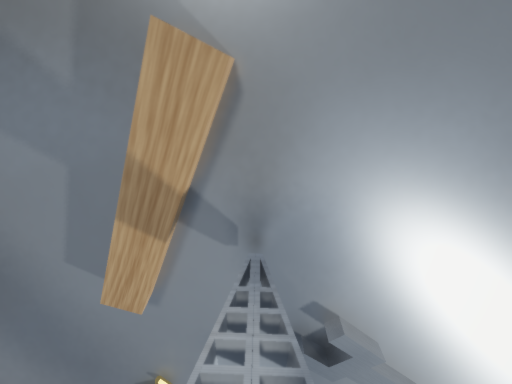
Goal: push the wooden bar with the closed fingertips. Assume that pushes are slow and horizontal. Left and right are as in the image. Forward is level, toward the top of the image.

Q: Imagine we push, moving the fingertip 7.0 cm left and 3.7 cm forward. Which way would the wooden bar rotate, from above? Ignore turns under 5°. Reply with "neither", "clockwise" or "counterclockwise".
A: clockwise

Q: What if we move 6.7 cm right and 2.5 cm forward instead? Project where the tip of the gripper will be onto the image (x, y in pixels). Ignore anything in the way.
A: [391, 228]

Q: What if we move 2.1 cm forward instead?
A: [255, 233]

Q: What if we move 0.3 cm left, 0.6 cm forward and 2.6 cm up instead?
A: [247, 297]
